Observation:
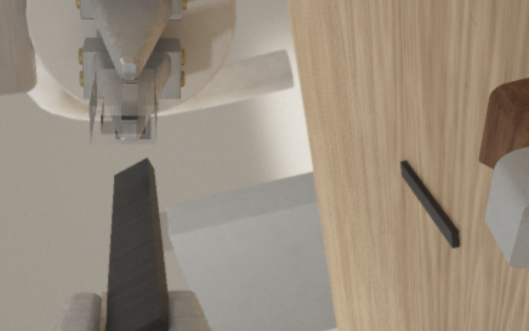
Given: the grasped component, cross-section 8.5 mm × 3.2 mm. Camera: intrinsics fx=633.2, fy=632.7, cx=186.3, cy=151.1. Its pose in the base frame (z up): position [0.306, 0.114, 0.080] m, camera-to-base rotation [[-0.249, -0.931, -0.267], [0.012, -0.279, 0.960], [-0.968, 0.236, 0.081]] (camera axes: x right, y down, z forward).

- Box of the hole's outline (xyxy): [100, 115, 145, 134]

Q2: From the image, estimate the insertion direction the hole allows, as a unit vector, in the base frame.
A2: [0.17, 0.98, 0.04]

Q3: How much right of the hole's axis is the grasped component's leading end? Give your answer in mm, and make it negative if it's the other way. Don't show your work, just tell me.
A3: 2.8

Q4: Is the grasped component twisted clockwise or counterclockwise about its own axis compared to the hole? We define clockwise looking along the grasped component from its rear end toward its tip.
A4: Counterclockwise

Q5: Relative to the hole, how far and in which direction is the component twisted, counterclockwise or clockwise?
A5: It's twisted 29° counterclockwise.
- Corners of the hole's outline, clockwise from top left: (100, 115), (145, 115), (145, 134), (101, 134)
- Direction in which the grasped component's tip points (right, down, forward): [-0.09, -0.32, 0.94]
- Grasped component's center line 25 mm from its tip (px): (135, 218)
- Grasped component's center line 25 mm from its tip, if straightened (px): (133, 231)
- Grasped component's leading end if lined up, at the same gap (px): (123, 126)

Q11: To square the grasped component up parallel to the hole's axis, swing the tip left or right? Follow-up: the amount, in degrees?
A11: 1° right

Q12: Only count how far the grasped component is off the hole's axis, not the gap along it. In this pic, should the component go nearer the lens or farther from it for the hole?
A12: Nearer

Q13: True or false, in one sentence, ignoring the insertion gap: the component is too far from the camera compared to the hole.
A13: True, it is too far from the camera.

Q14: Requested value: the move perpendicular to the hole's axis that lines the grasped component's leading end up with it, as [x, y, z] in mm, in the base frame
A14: [11.3, -1.9, -0.9]

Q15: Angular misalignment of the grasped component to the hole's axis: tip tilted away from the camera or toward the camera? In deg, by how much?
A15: 7° away

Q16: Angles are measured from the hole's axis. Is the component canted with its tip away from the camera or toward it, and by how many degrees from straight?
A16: Tip away from the camera, 7°
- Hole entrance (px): (123, 125)
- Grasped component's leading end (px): (134, 172)
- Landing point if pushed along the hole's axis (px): (134, 170)

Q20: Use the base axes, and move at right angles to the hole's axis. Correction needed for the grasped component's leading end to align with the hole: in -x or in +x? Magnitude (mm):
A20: 11.3 mm +x
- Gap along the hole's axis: 0.6 mm
